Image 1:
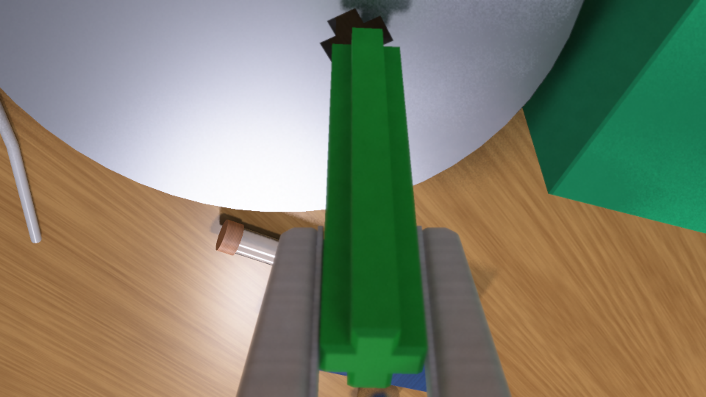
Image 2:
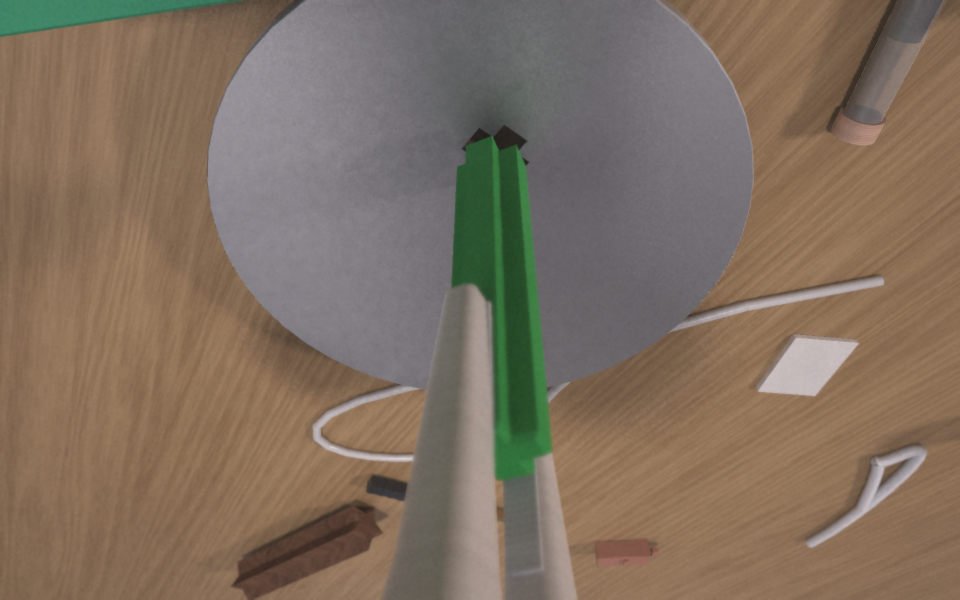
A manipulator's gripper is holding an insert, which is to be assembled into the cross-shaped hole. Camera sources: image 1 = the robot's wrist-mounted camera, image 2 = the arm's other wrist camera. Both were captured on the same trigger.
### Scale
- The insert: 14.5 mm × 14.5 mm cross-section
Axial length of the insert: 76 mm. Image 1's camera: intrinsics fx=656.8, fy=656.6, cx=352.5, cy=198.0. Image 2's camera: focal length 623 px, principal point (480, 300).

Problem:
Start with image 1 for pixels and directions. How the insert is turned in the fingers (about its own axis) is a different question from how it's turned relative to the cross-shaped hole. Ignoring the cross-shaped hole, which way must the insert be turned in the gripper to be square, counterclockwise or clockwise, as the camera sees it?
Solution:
It must be turned counterclockwise in the gripper.
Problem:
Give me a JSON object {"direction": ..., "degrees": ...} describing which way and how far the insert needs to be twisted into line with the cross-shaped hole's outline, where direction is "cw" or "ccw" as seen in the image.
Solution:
{"direction": "ccw", "degrees": 30}
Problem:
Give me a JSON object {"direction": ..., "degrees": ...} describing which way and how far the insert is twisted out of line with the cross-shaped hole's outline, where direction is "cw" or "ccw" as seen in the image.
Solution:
{"direction": "cw", "degrees": 30}
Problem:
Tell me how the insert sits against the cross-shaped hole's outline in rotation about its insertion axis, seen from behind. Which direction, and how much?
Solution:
Clockwise, 30 degrees
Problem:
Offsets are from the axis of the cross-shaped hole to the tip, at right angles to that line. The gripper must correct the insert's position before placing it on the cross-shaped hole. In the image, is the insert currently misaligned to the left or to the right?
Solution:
To the right
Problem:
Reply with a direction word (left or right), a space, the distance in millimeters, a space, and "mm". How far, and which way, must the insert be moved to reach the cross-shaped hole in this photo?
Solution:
left 2 mm
